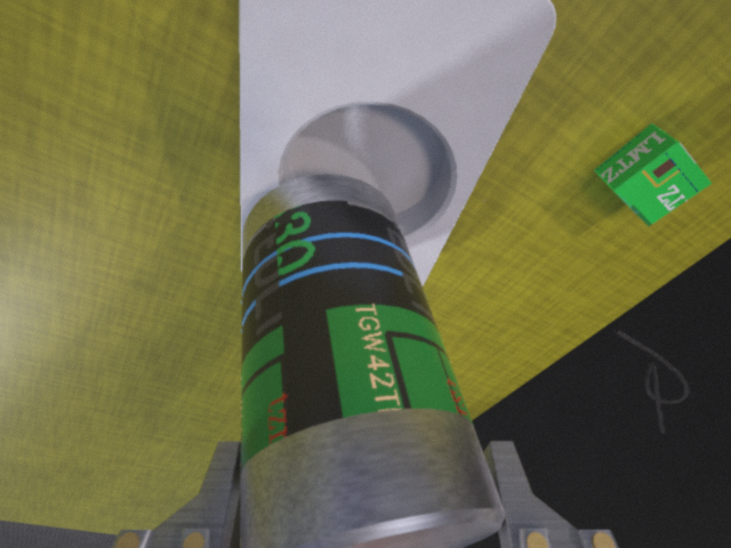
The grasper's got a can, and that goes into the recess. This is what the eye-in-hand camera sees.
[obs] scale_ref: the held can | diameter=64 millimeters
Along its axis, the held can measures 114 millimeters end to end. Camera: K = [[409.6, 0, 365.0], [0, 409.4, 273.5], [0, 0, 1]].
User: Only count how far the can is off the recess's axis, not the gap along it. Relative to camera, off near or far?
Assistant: Far

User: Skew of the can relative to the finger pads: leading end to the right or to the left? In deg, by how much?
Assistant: 11 deg left

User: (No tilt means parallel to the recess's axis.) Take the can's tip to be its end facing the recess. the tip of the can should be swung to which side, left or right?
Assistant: right

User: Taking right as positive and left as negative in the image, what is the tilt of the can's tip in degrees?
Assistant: -11°

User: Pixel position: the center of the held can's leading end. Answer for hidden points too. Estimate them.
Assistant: [321, 235]

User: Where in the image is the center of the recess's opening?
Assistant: [367, 187]

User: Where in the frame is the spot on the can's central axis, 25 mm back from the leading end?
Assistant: [329, 280]

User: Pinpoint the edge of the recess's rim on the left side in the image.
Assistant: [283, 182]

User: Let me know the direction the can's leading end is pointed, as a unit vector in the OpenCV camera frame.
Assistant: [-0.19, -0.74, 0.65]

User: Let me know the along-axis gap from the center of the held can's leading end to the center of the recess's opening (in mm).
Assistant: 7.0

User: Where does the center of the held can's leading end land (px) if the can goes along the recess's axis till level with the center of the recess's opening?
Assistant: [323, 224]

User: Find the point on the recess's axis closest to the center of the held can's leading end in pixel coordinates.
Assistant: [367, 198]
